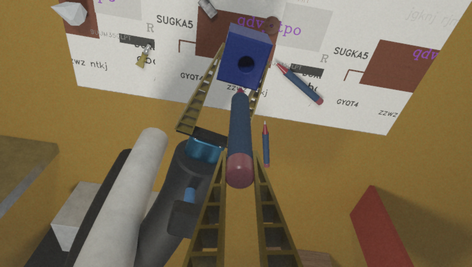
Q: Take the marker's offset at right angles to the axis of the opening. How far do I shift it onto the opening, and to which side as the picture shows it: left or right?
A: 7.2 mm to the right
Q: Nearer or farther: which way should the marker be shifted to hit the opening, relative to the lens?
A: Nearer
